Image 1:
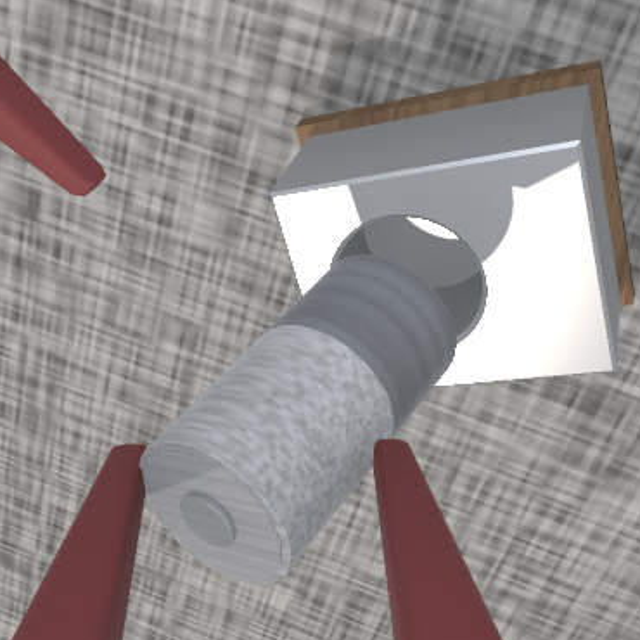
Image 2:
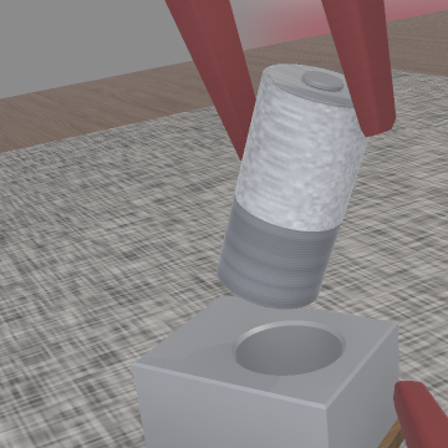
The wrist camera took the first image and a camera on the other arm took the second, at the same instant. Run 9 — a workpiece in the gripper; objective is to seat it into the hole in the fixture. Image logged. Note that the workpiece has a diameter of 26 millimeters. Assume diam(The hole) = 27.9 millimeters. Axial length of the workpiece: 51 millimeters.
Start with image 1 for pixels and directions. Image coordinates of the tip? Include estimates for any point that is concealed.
(387, 320)

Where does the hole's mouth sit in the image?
(406, 287)

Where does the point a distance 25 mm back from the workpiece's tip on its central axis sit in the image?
(307, 409)

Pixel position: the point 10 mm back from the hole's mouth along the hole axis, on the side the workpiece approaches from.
(396, 314)

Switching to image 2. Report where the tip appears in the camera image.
(267, 280)

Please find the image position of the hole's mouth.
(288, 346)

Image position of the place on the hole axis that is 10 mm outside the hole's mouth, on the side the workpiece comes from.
(285, 312)

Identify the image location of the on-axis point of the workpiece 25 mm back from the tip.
(292, 189)

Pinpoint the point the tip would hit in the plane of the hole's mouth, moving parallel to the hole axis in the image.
(274, 353)

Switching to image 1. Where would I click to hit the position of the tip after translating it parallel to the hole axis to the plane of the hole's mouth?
(409, 264)

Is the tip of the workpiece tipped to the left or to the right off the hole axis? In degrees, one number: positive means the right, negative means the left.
14.8

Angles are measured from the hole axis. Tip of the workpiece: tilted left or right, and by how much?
Right by 14.8°

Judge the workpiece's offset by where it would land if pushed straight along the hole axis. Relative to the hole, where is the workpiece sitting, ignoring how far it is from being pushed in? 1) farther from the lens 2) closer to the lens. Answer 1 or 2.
2

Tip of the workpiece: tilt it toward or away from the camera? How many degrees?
Away, 12.7°

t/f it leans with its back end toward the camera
false
